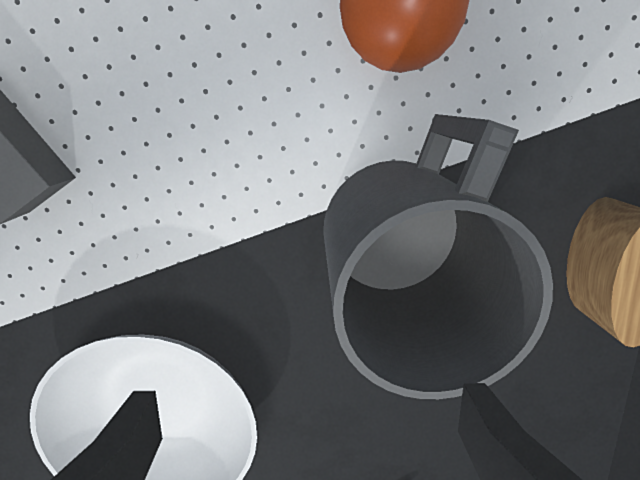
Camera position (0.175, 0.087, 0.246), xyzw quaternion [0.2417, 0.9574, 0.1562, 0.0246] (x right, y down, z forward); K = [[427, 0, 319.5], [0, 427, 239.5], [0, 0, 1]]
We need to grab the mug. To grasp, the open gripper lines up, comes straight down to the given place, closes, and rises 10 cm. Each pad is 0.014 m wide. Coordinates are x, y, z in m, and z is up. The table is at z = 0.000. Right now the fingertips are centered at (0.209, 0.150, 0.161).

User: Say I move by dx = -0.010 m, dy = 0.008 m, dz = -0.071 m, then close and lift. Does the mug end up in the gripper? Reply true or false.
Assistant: true

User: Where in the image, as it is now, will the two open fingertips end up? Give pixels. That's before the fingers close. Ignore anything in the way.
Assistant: (249, 296) and (430, 293)
